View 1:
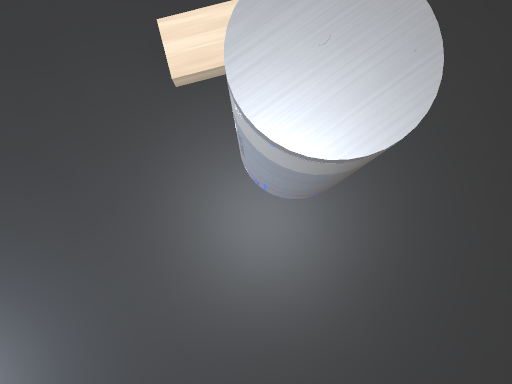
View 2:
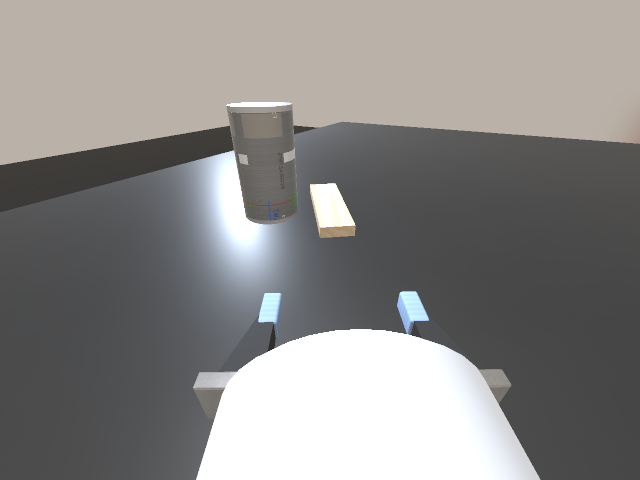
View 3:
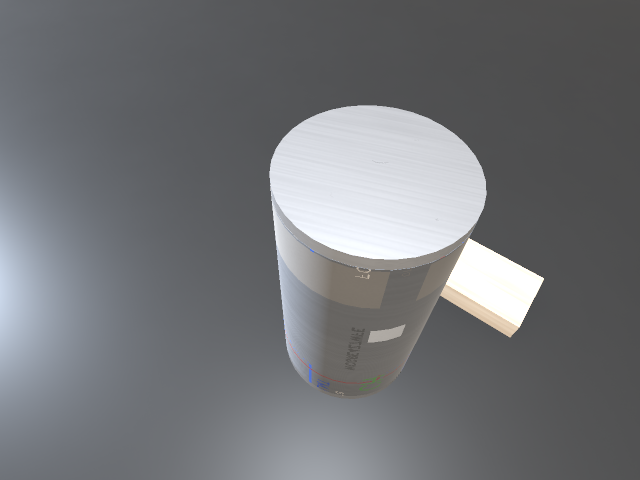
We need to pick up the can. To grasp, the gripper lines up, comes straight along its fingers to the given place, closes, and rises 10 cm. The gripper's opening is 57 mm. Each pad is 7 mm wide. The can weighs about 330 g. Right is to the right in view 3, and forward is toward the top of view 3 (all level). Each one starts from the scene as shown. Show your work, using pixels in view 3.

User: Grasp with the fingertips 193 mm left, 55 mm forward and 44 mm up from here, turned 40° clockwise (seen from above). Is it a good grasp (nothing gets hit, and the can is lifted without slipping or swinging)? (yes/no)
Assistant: Open fingertips: (298, 325) and (478, 306)
Their height above the table: 95 mm
Way in: clear.
Between the pads: nothing. They close 3 mm short of it.
Answer: no

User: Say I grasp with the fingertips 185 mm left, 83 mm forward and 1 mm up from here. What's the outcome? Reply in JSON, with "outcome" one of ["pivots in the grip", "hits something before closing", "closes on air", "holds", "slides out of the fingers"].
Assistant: Open fingertips: (343, 347) and (425, 261)
Their height above the table: 52 mm
Way in: a finger hits the can at (355, 362).
Answer: {"outcome": "hits something before closing"}
